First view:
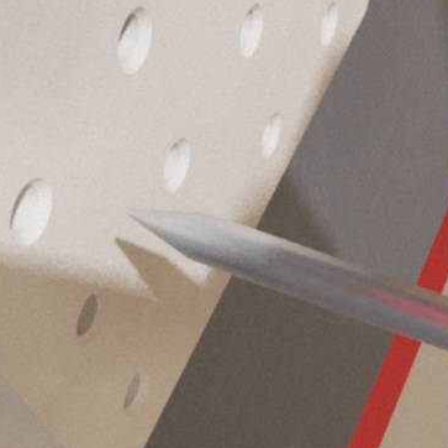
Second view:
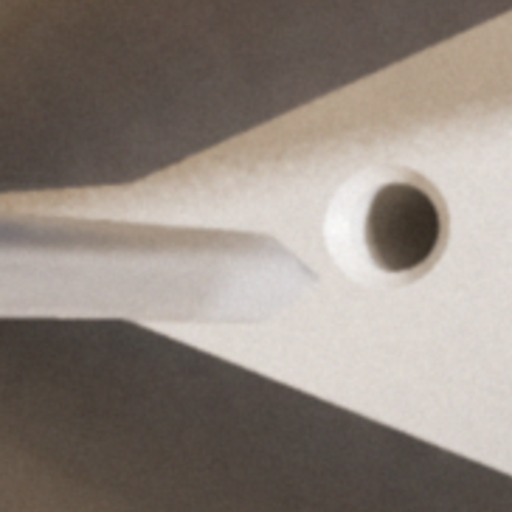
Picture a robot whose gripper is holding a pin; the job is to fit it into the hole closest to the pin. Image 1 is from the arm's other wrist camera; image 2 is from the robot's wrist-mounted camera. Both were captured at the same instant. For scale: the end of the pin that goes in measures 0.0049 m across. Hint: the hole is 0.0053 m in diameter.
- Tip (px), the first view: [130, 212]
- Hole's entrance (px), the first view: [31, 212]
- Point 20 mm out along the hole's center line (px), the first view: [213, 276]
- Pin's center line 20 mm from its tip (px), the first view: [317, 278]
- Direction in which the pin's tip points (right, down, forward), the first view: [-0.94, -0.34, 0.11]
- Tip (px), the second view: [314, 280]
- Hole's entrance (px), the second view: [386, 226]
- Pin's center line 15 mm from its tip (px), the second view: [178, 273]
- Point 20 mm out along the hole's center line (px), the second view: [227, 212]
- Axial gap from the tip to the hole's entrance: 9.6 mm
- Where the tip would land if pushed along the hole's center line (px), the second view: [386, 284]
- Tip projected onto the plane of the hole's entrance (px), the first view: [44, 182]
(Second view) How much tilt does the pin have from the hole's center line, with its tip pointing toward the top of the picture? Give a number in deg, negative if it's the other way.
0
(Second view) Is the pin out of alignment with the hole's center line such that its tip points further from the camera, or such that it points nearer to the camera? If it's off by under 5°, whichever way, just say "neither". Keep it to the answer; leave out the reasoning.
neither
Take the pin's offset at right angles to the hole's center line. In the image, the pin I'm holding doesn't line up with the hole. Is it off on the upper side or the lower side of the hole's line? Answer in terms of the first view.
upper
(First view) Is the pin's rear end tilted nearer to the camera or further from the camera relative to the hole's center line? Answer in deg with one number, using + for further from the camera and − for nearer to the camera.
+1
